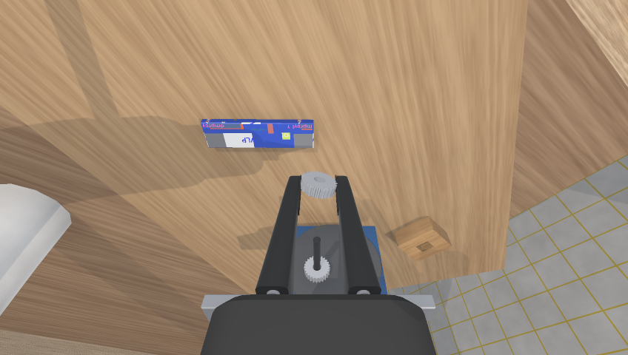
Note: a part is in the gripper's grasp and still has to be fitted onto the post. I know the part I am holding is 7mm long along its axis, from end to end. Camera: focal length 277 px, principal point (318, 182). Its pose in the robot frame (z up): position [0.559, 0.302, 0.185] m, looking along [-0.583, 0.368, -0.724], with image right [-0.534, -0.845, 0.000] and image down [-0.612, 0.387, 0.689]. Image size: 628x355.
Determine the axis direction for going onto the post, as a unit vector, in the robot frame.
[-0.85, 0.53, 0.00]
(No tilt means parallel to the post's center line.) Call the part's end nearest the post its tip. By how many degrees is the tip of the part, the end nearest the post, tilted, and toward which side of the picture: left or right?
12° to the left
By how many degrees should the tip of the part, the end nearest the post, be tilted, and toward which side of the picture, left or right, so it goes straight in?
12° to the right
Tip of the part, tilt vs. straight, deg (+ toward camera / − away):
15°
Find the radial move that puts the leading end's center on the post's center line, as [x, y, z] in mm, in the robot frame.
[0.3, 0.5, 0.0]
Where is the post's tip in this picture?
(316, 239)
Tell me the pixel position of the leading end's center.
(317, 189)
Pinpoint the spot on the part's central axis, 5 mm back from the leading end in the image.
(319, 182)
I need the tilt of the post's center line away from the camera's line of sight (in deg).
35
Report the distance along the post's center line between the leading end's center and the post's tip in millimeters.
56.5 mm
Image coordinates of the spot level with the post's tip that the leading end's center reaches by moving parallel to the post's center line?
(317, 239)
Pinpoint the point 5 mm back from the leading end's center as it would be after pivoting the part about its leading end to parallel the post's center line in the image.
(317, 183)
